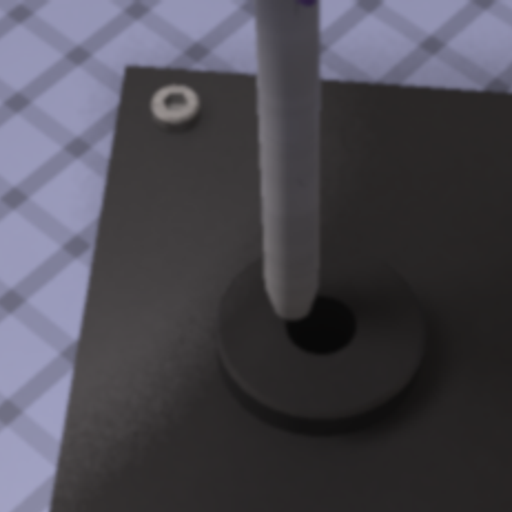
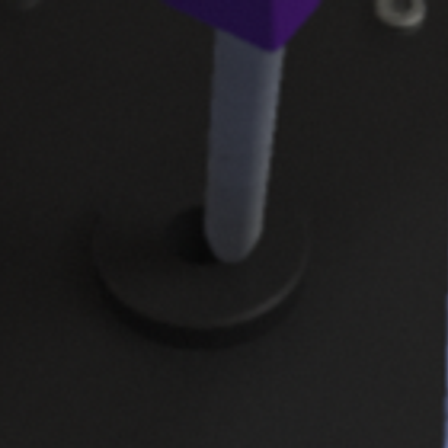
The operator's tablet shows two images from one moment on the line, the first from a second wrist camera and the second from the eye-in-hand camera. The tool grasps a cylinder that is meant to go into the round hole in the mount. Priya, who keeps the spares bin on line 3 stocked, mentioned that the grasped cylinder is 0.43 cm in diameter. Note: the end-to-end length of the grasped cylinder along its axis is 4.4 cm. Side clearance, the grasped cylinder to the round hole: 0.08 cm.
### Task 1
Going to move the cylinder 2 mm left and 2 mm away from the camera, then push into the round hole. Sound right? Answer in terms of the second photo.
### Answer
Not yet. Tilt the cylinder's tail end 2 degrees left and 10 degrees away from the camera, pivoting on its tip. Then make that move, and slide it straight in.
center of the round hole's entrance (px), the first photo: (320, 325)
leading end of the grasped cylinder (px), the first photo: (292, 306)
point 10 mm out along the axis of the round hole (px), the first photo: (327, 243)
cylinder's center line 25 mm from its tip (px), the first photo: (287, 15)
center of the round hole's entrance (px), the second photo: (201, 235)
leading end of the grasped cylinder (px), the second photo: (230, 246)
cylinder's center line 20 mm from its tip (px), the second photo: (246, 71)
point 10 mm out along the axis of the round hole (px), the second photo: (200, 135)
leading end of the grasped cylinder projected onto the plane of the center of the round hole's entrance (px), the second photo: (230, 250)
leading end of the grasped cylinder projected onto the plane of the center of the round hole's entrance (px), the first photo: (292, 310)
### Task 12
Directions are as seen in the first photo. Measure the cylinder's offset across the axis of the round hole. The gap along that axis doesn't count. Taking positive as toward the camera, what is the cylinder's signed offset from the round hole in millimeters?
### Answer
-1 mm
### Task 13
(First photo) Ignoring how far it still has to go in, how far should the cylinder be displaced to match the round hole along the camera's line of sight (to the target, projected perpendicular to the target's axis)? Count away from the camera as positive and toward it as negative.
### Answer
-1 mm
